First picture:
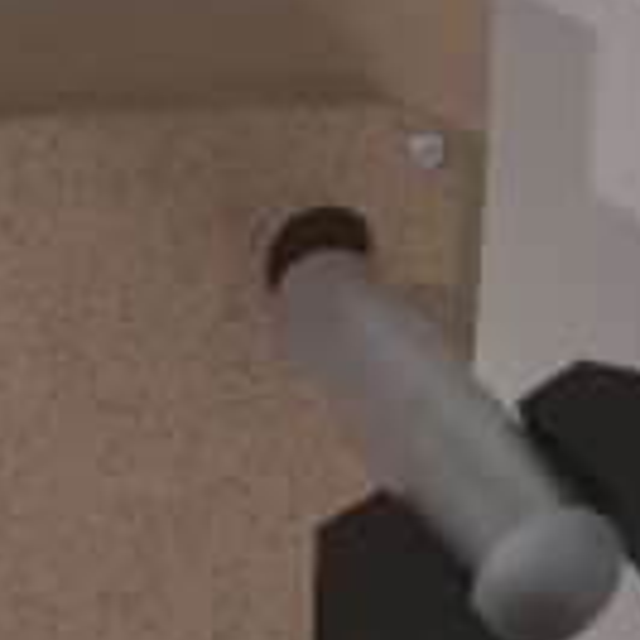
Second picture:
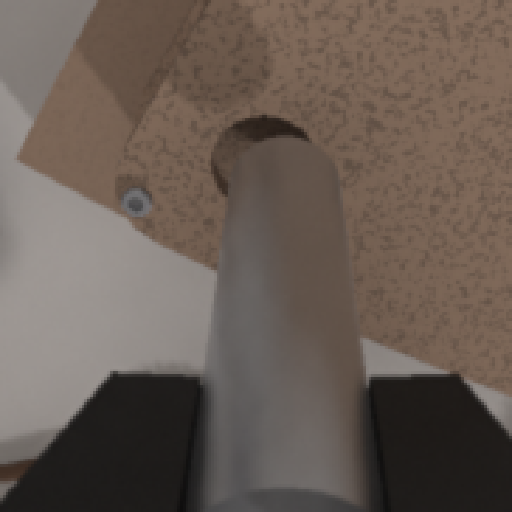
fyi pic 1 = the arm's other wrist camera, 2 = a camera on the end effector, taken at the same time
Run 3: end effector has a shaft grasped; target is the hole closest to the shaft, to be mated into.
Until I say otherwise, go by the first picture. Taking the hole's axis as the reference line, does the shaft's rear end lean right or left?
Right
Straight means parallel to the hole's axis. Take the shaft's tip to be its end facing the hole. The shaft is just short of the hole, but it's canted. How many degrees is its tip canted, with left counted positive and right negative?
+2.4°
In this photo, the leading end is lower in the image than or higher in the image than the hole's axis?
Lower
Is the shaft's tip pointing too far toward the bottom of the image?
No
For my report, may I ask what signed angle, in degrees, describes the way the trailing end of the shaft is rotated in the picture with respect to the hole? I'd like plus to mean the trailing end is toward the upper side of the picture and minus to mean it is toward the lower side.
-2.8°
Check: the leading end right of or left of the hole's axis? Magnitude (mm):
1.9 mm left
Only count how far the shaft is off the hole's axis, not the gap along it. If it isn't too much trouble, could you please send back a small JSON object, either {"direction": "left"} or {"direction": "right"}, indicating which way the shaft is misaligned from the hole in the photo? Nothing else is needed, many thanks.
{"direction": "left"}
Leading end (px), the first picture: (328, 306)
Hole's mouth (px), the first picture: (323, 264)
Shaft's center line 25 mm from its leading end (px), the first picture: (394, 388)
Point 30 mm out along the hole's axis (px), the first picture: (392, 342)
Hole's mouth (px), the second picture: (263, 164)
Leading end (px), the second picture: (284, 187)
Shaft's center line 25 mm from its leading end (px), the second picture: (284, 278)
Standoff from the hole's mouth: 9.5 mm
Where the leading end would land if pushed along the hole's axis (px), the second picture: (284, 157)
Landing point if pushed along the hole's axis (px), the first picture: (308, 283)
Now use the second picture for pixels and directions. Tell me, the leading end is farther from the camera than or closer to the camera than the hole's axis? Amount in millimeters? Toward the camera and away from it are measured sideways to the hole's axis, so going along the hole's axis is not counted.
1.3 mm closer
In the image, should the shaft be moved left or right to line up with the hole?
Left
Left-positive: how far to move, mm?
3.0 mm
